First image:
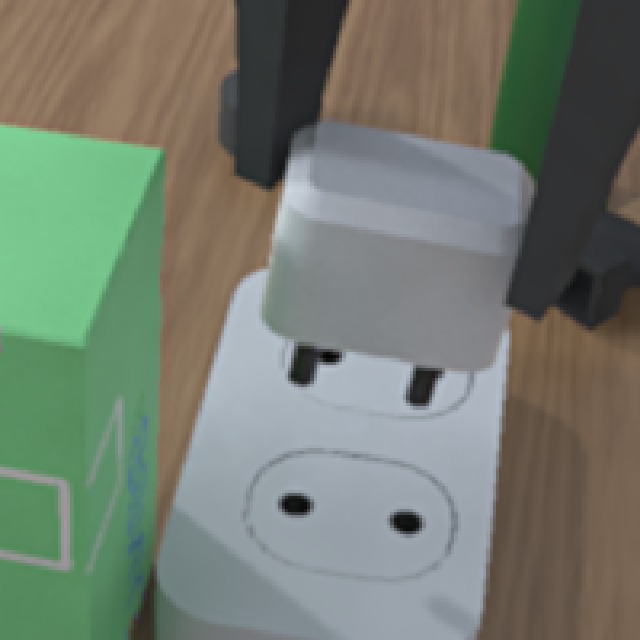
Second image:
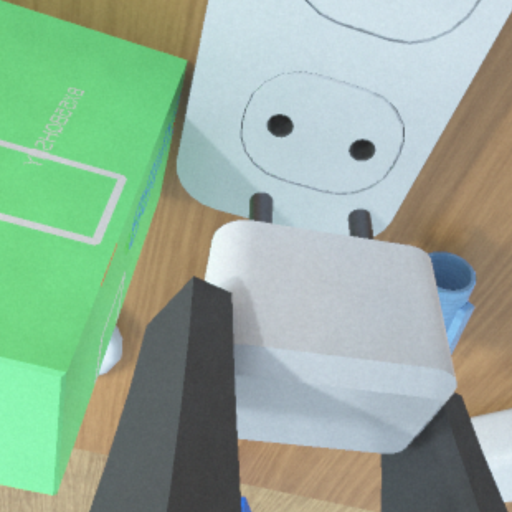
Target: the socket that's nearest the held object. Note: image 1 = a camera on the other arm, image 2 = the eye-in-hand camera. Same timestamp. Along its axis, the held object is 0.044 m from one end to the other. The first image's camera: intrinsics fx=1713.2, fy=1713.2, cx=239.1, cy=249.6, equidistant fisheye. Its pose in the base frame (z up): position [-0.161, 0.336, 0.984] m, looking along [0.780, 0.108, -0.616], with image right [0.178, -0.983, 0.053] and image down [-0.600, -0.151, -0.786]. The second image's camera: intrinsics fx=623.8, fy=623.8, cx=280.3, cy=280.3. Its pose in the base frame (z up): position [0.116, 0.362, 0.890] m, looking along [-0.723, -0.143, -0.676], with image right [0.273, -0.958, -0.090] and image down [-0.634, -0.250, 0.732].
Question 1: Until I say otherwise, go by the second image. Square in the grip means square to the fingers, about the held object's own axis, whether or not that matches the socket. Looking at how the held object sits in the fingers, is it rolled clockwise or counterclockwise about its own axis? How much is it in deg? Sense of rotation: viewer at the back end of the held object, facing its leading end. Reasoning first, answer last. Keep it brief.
Across its leading end, its midline runs from [250, 197] to [369, 217]
Square in the fingers, that would run from [260, 179] to [357, 233]
So it's rolled about 24° counterclockwise
So: counterclockwise, 24°
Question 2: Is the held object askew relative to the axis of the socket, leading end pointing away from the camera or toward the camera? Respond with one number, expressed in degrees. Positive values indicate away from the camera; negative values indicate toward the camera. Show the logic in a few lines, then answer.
Leading end at [310, 207]
30 mm back along its center line: [316, 337]
If it were straight, that would be at [300, 332]
The difference has a component of 4.0 px away from the camera
At about 3.93 px/mm, that's 4.0 / 3.93 = 1.0 mm
Its back end leans asin(1.0 / 30) = 2° that way, so its leading end points toward the camera
So: -2
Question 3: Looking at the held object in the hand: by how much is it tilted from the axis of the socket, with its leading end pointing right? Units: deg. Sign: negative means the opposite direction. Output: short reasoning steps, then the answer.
Leading end at [310, 207]
30 mm back along its center line: [316, 337]
If it were straight, that would be at [300, 332]
The difference has a component of 17.0 px right
At about 6.39 px/mm, that's 17.0 / 6.39 = 2.7 mm
Its back end leans asin(2.7 / 30) = 5° that way, so its leading end points left
So: -5
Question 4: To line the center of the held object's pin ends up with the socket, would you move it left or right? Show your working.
Leading end at [310, 207], socket at [321, 138]
Gap along the axis ≈ 26.2 mm
Pushed straight in, it lands at [317, 128]
Its miss has a component of 4.5 px left
Scale that way ≈ 4.58 px/mm
Offset = 4.5 / 4.58 = 1.0 mm
So: right
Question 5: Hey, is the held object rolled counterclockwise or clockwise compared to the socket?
counterclockwise
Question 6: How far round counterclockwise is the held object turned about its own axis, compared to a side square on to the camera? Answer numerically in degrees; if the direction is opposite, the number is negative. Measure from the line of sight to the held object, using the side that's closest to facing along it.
-16
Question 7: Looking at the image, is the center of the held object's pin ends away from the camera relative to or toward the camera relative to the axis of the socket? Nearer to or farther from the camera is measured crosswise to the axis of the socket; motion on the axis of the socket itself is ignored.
toward
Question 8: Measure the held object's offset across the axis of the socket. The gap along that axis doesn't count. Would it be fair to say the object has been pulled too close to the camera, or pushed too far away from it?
pulled
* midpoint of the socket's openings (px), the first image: [351, 513]
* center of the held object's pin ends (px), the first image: [359, 390]
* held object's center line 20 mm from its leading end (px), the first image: [384, 297]
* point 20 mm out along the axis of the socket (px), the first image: [363, 429]
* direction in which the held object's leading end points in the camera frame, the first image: [-0.14, 0.76, 0.63]
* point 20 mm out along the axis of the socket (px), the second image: [317, 196]
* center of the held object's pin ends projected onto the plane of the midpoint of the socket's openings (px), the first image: [343, 503]
